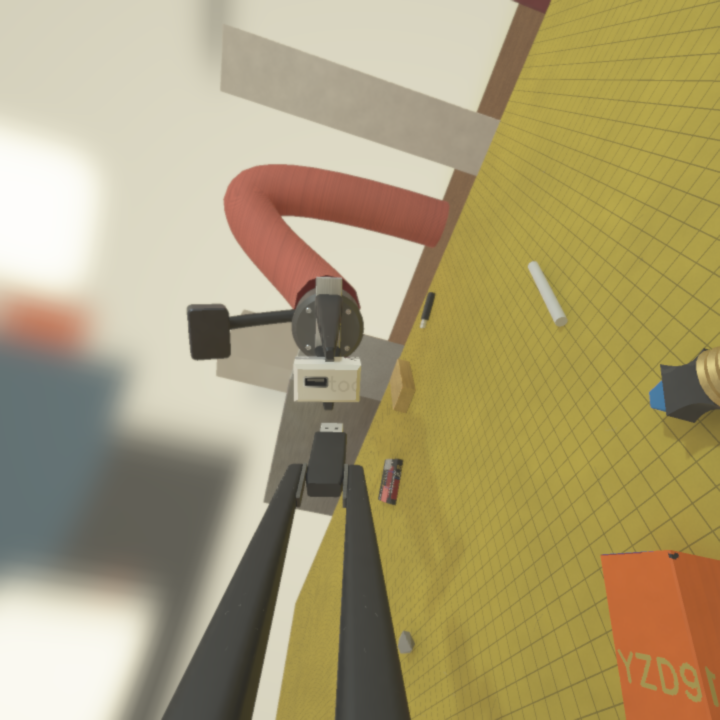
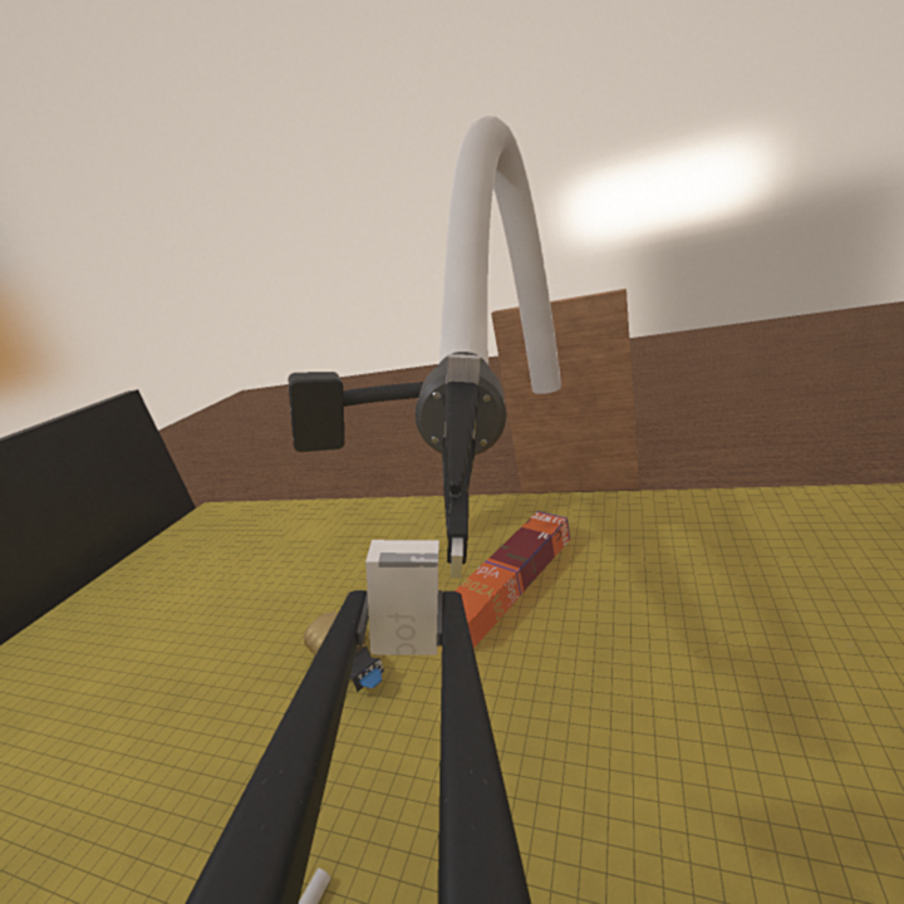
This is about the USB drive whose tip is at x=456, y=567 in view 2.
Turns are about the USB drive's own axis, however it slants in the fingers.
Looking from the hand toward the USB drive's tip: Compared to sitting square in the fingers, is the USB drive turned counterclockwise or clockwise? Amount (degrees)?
0.0°
